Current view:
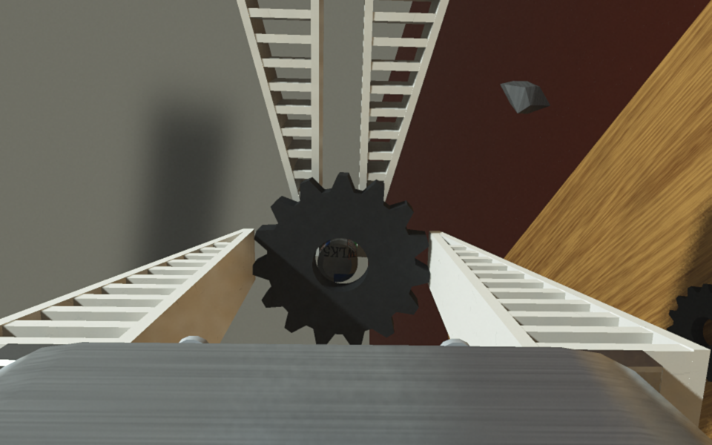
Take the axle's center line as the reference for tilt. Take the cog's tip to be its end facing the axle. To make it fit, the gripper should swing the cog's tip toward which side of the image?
Left
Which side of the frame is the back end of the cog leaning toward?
Left
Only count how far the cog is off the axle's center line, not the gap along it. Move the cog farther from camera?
Yes
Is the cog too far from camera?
No
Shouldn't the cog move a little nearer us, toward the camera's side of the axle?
No
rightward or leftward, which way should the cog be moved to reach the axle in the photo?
leftward
